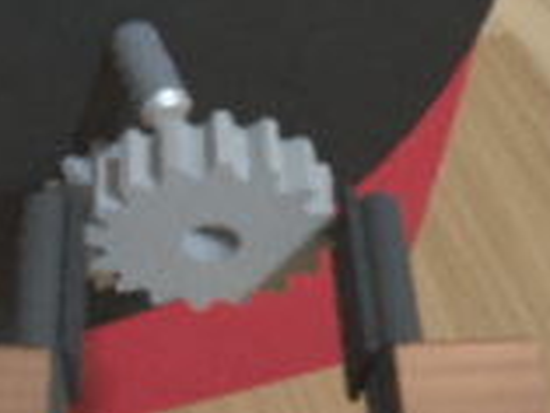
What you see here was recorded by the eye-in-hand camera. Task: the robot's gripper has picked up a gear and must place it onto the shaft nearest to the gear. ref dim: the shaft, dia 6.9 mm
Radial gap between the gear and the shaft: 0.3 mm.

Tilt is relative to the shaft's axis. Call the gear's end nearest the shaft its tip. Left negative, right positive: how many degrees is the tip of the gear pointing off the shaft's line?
17.7°
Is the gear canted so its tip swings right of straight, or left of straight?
Right
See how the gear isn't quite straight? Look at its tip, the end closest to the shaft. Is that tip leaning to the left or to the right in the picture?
Right
